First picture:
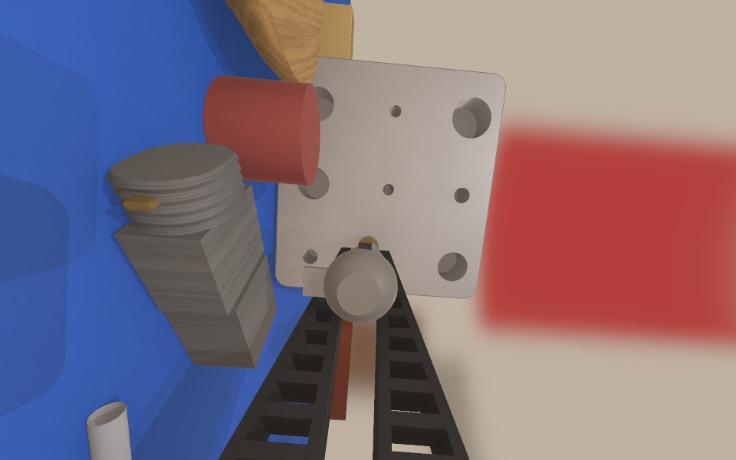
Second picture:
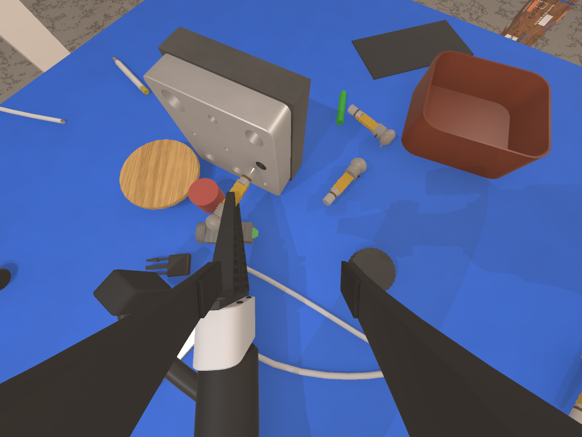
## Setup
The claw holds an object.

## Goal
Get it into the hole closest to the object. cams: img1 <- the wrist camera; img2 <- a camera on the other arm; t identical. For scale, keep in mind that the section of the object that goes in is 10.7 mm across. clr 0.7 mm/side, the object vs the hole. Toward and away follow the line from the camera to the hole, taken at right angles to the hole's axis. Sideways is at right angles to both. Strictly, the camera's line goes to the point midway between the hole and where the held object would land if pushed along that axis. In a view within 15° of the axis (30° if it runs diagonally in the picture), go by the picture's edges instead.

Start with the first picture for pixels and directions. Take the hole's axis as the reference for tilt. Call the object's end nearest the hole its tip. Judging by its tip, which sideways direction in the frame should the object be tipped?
Left

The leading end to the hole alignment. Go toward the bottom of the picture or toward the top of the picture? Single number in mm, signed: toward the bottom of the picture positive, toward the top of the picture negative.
9.9

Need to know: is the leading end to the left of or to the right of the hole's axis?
Left

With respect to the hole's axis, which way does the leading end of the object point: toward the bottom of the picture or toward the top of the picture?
Down
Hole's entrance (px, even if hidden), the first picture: [381, 261]
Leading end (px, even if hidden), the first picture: [368, 245]
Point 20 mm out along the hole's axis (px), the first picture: [384, 272]
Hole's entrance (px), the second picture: [261, 165]
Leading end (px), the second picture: [252, 168]
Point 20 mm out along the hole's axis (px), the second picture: [250, 182]
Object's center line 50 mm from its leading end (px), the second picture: [225, 209]
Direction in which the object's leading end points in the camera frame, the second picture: [0.49, -0.85, 0.20]
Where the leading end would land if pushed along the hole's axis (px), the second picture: [254, 166]
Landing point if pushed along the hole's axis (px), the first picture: [368, 244]

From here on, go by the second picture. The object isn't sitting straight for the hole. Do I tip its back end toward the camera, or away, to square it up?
Toward

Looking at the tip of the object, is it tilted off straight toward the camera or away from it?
Toward
